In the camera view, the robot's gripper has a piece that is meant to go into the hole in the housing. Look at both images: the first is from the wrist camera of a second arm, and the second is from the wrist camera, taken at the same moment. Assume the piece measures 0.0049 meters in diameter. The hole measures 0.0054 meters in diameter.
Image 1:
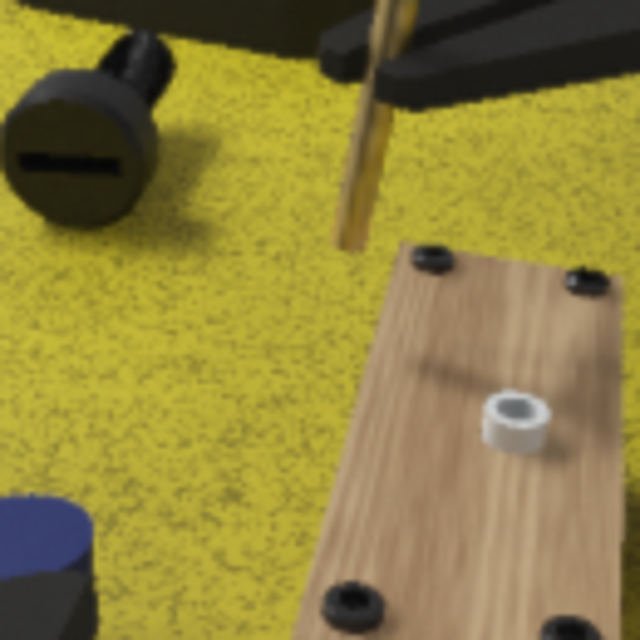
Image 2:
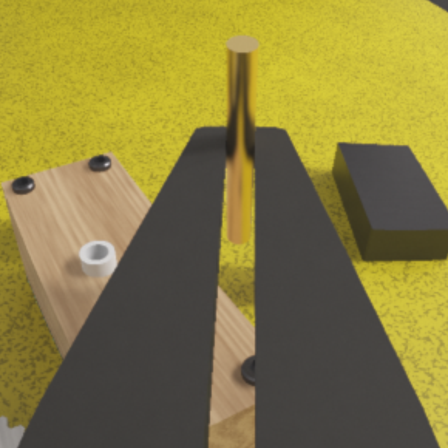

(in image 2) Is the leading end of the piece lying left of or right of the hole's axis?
right
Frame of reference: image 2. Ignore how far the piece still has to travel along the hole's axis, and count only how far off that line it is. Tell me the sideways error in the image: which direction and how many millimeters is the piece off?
Right, 30 mm
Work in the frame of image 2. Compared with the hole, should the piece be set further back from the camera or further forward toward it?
Further back
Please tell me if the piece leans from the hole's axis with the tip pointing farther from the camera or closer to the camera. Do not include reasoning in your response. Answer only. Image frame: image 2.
farther
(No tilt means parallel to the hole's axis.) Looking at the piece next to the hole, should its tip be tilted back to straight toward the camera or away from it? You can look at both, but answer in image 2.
Its tip should be tilted back toward the camera.
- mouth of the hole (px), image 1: (517, 409)
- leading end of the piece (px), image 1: (347, 245)
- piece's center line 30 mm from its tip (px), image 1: (395, 16)
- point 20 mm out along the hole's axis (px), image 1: (542, 265)
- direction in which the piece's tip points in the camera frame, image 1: [-0.23, 0.88, 0.41]
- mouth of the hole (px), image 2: (96, 252)
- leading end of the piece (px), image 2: (238, 235)
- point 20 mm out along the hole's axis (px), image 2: (83, 178)
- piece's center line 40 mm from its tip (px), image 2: (241, 73)
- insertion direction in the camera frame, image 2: [-0.01, 0.91, 0.42]
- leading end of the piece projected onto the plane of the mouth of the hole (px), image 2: (238, 266)
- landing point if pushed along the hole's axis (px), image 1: (341, 304)
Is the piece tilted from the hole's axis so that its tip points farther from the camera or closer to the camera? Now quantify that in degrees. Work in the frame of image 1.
closer, 9 degrees
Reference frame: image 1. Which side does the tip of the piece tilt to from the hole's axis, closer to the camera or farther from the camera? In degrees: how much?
closer, 9 degrees
